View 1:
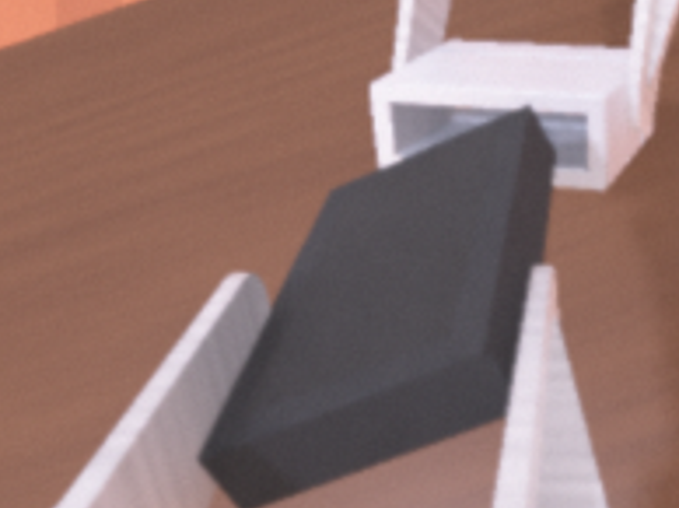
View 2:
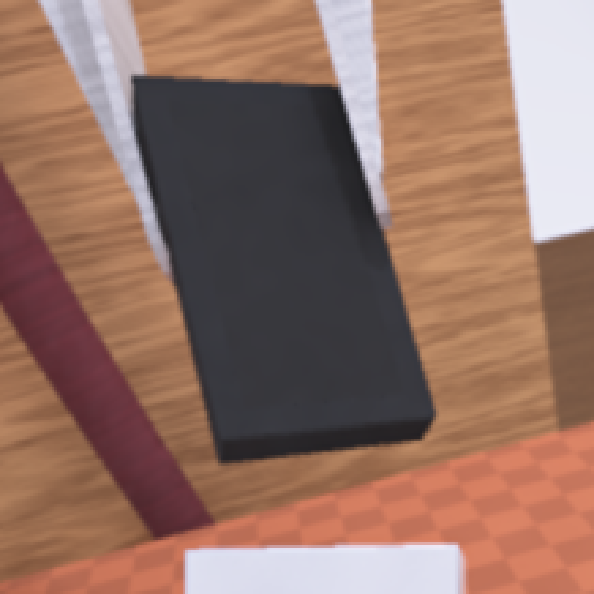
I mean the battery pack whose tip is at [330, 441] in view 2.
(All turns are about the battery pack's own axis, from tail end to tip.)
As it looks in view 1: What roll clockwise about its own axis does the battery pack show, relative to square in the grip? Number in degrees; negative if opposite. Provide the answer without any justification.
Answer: -22.9

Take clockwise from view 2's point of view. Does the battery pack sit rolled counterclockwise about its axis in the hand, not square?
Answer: no

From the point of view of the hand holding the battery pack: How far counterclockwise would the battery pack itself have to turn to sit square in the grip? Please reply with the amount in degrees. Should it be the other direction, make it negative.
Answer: -22.9

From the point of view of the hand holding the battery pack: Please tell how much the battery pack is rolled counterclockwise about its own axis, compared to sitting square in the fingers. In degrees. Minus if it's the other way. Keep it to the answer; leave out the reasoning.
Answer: 22.9
